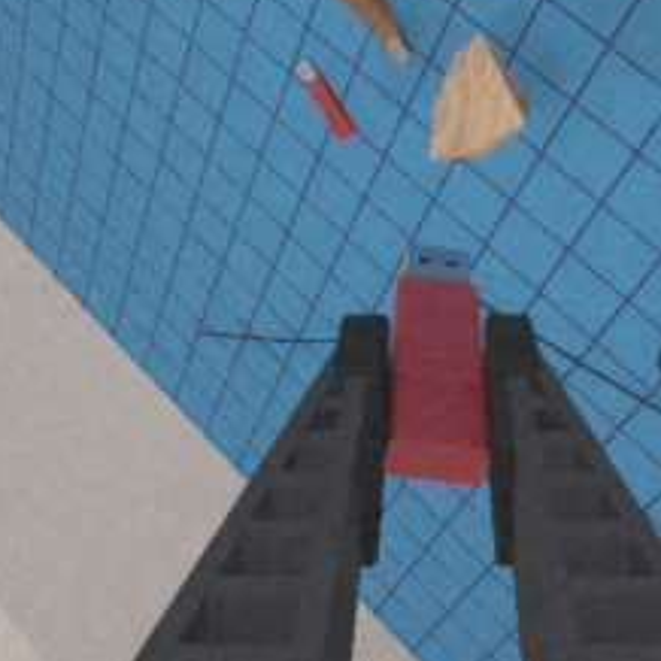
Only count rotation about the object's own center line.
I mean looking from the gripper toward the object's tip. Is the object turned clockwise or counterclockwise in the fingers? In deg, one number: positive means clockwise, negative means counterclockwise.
9.8
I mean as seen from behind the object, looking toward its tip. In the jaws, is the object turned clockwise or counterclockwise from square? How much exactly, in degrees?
9.8 deg clockwise
